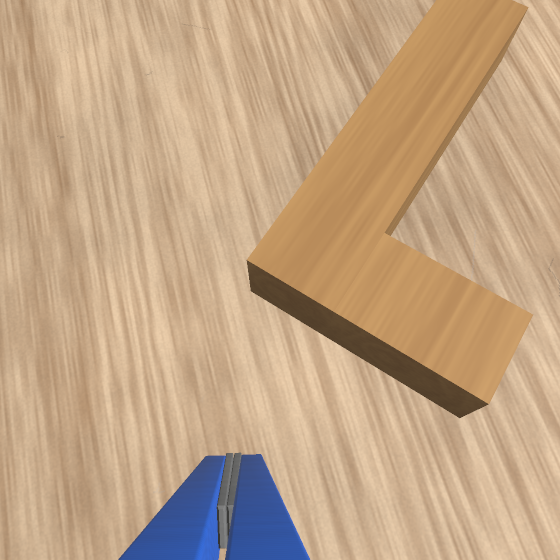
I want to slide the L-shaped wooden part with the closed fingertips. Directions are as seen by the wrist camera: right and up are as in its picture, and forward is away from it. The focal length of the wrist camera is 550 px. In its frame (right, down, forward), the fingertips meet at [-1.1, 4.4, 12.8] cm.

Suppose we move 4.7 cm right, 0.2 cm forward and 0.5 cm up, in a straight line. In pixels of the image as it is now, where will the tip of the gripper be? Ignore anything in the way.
[436, 446]

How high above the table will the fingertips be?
1.4 cm

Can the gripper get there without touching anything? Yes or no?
Yes

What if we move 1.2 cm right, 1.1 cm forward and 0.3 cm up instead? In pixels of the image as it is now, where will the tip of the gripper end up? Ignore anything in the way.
[284, 442]

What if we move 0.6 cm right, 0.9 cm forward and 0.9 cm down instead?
[261, 491]
